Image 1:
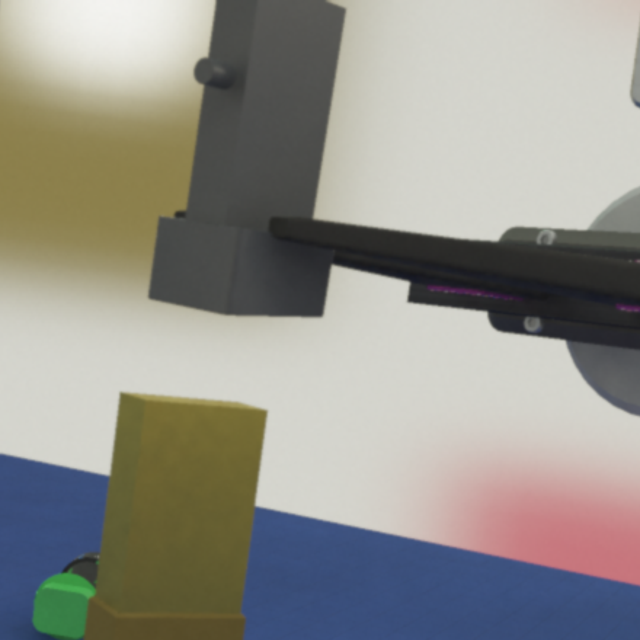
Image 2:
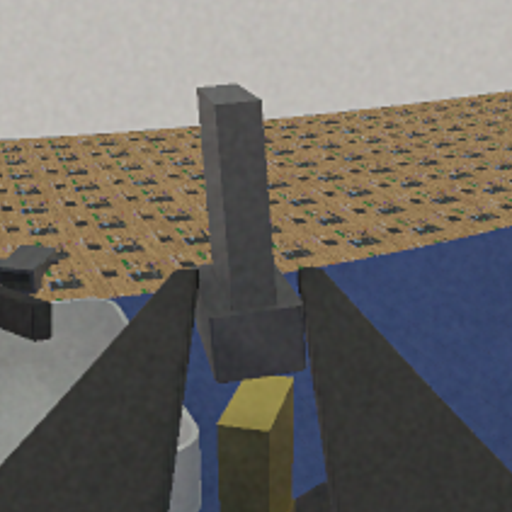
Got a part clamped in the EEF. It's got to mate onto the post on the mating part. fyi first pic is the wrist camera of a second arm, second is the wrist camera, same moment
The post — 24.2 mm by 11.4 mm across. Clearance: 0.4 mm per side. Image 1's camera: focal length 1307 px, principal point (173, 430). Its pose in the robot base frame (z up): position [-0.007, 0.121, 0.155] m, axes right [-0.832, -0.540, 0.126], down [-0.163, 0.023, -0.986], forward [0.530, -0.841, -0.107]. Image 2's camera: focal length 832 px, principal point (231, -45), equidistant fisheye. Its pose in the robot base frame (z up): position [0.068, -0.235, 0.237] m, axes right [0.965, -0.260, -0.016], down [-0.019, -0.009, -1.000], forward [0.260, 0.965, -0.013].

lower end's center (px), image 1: (237, 308)
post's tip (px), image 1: (194, 400)
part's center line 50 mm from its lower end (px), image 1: (280, 20)
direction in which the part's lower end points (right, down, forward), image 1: [-0.14, 0.97, 0.18]
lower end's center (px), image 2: (247, 346)
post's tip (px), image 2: (257, 400)
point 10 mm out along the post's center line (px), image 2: (257, 362)
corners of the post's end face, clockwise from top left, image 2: (247, 372), (294, 377), (269, 431), (216, 424)
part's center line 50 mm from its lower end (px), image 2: (228, 116)
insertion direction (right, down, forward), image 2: [0.02, 1.00, 0.01]
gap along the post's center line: 17 mm
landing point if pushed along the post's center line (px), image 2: (248, 413)
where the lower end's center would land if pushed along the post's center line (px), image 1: (225, 403)
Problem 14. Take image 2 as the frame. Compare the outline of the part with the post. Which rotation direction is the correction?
Clockwise
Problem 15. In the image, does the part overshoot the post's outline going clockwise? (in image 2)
No.
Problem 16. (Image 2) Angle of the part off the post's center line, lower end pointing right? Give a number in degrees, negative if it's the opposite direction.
4
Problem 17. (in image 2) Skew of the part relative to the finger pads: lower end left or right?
right
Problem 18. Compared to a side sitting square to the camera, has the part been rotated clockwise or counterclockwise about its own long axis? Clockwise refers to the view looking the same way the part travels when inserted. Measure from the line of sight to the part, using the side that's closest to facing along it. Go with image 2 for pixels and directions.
counterclockwise
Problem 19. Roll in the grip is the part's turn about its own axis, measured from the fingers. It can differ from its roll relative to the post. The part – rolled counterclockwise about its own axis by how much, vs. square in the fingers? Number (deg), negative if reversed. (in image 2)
11
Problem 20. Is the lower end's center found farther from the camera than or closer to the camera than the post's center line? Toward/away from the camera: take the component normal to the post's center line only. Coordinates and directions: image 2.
closer
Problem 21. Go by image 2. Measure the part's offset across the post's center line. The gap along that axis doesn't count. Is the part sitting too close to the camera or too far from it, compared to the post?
Too close
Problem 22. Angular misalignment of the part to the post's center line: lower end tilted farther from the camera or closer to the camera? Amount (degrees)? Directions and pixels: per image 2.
closer, 2°
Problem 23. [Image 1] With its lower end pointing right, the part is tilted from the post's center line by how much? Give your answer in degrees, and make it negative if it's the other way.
-1
